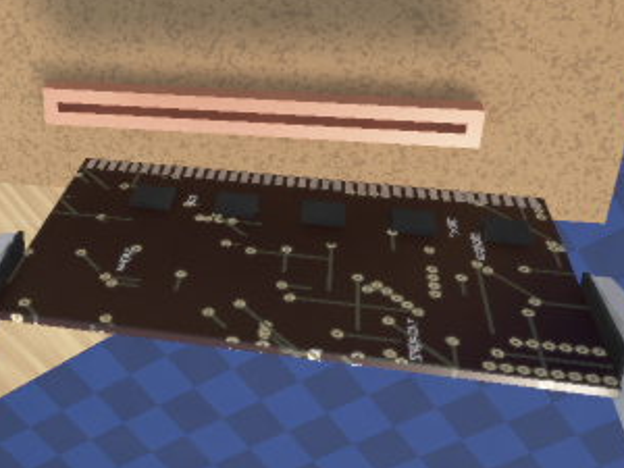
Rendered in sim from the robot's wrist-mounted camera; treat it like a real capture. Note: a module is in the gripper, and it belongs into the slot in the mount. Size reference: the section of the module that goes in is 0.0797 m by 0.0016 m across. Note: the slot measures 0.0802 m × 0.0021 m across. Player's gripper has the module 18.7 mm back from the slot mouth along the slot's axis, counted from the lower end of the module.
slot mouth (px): [255, 117]
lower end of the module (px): [303, 180]
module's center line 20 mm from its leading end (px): [296, 241]
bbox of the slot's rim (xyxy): [63, 102, 460, 133]
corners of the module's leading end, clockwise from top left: [95, 158], [532, 196], [530, 204], [96, 165]
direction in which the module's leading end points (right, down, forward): [0.19, -0.43, 0.88]
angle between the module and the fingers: 3°
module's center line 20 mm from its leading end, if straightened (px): [303, 242]
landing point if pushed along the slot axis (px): [303, 135]

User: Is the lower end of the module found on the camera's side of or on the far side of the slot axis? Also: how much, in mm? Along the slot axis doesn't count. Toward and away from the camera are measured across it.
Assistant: 3 mm to the far side

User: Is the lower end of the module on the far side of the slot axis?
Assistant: yes

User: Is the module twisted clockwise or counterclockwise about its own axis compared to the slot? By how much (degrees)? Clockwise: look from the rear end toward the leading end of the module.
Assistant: 0°

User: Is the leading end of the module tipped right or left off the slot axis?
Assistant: right

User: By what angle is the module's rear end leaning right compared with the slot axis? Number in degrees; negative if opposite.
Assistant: -3
